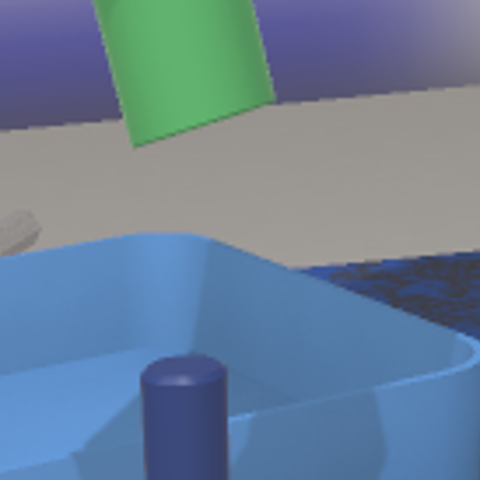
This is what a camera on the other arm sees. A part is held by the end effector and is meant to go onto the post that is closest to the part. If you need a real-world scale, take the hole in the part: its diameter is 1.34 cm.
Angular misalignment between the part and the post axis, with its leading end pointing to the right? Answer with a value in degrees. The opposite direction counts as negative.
13
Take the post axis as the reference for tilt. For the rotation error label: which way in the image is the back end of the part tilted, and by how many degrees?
Left, 13°
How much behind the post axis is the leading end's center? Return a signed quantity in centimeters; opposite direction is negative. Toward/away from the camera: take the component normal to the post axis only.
-0.13
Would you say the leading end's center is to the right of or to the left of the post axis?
right
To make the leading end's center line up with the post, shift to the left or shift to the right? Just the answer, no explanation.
left
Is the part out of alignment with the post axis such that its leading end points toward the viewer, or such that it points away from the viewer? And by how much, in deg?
10 deg toward
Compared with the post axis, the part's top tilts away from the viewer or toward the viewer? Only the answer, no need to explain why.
away
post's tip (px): (183, 366)
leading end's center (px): (203, 126)
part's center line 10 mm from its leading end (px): (183, 46)
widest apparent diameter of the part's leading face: 152 px
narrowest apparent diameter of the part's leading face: 3 px
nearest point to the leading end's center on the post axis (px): (176, 126)
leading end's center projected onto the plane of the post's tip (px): (208, 367)
